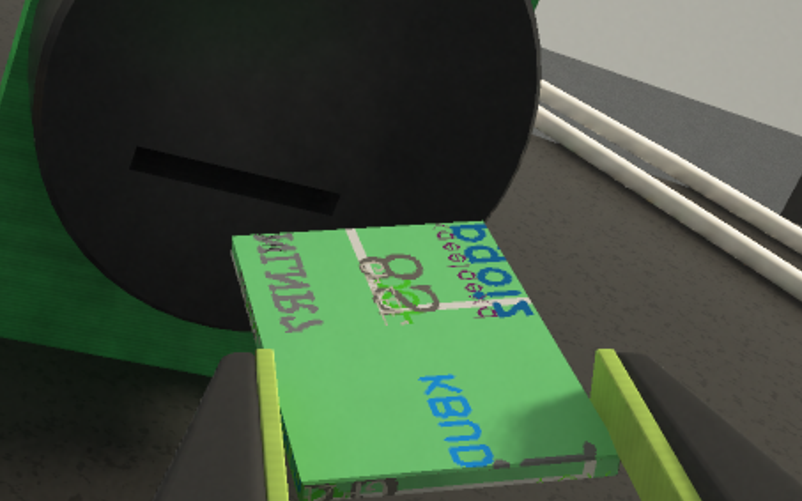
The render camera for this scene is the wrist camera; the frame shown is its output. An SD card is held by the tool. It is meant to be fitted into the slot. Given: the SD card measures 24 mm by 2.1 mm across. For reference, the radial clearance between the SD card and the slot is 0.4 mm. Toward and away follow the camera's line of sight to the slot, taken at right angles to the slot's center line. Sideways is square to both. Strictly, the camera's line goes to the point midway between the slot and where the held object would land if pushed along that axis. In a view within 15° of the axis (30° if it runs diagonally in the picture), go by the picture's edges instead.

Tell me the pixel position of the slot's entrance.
(237, 182)

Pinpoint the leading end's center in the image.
(357, 236)

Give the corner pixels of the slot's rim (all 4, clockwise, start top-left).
(136, 145), (340, 194), (332, 216), (128, 169)

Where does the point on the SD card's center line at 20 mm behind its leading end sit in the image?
(417, 373)

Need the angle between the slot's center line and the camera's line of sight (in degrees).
29

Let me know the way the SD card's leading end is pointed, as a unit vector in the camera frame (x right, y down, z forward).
[-0.14, -0.48, 0.87]

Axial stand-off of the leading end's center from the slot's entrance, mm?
26 mm

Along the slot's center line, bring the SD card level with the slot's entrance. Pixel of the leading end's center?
(294, 126)

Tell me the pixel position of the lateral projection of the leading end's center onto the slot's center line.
(288, 301)

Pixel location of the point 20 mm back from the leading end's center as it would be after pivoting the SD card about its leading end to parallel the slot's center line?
(426, 355)

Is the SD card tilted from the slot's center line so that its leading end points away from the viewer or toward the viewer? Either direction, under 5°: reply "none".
none

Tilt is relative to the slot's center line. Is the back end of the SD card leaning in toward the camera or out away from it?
away

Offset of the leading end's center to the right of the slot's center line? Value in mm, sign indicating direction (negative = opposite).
9

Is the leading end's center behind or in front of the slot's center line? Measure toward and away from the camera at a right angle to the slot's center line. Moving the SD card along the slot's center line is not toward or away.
in front

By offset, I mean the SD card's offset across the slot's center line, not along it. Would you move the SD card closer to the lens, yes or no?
No

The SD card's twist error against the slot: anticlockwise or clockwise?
The twist error is anticlockwise.

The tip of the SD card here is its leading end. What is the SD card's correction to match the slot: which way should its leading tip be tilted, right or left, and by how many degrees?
Left, 4 degrees

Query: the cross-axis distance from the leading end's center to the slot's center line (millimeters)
9
